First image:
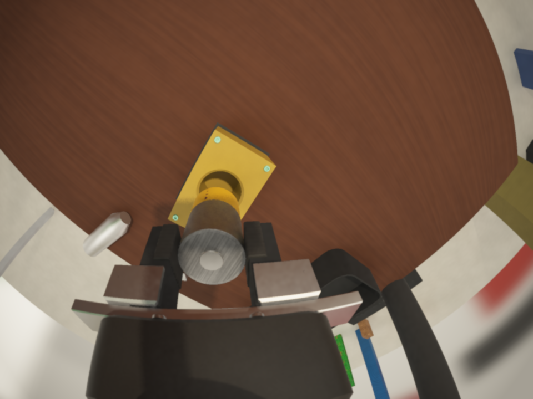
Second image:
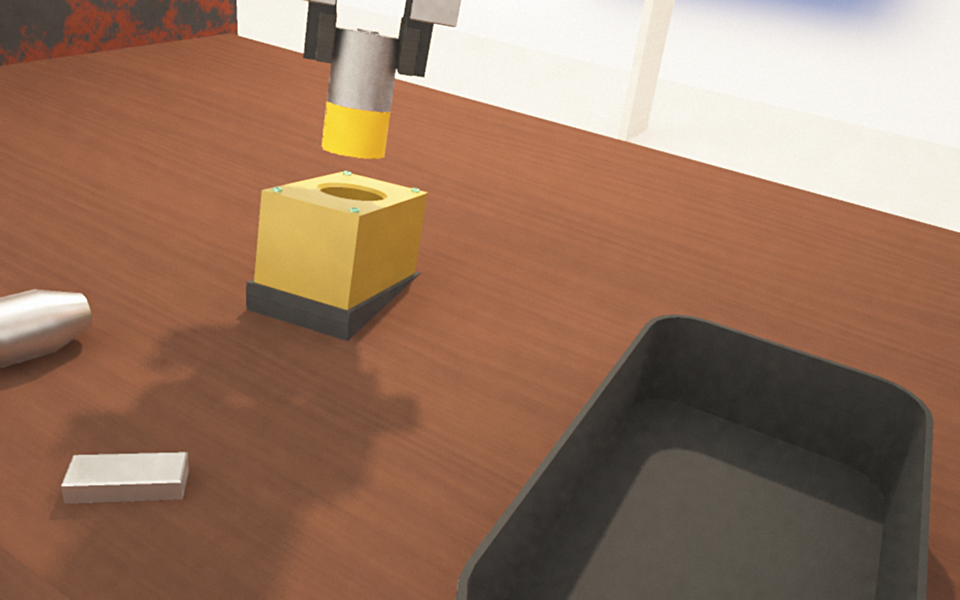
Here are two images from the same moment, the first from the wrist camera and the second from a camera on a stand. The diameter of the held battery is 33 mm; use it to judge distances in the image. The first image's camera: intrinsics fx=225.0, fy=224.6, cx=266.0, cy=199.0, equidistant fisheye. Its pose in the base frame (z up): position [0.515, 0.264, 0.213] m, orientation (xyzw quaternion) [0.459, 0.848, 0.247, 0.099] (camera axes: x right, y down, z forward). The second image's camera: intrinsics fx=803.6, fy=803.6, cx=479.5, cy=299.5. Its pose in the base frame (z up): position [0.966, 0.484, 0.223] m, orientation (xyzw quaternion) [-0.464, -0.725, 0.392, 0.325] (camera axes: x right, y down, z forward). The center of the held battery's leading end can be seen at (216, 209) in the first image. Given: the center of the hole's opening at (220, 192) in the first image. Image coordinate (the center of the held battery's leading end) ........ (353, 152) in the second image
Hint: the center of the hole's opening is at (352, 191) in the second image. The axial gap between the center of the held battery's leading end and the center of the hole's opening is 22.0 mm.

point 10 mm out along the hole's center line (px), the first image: (219, 197)
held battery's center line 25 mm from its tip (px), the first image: (214, 225)
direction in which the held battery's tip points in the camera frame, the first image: [-0.16, -0.36, 0.92]
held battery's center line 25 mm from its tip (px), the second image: (359, 104)
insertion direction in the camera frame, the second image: [-0.17, 0.93, 0.32]
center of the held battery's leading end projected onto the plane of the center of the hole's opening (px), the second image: (348, 192)
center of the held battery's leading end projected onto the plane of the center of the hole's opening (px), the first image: (217, 197)
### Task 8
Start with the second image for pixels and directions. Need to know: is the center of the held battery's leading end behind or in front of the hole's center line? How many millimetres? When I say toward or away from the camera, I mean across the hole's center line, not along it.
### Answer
in front, 4 mm
